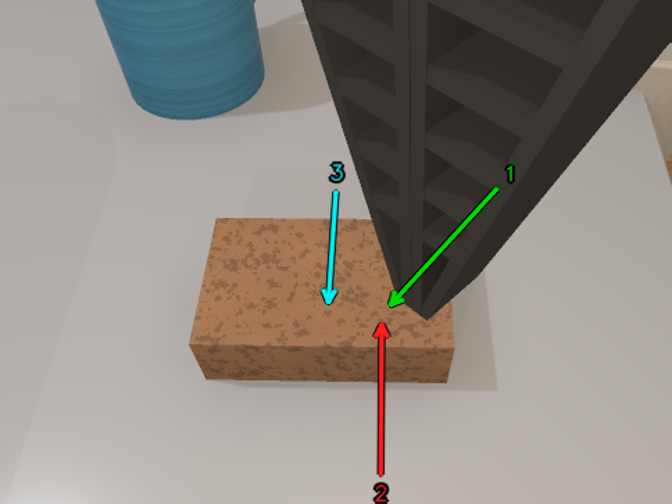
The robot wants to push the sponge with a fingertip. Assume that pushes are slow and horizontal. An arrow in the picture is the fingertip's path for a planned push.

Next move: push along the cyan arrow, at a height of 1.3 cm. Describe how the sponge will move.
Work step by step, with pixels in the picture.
The push goes from (335, 192) to (328, 302).
In the picture, it goes mostly down.
The center of mass is at (328, 298).
The push's line passes through the center of mass.
Pushing down, through the center of mass, slides it with almost no turn.
Answer: It slides along with almost no turn.
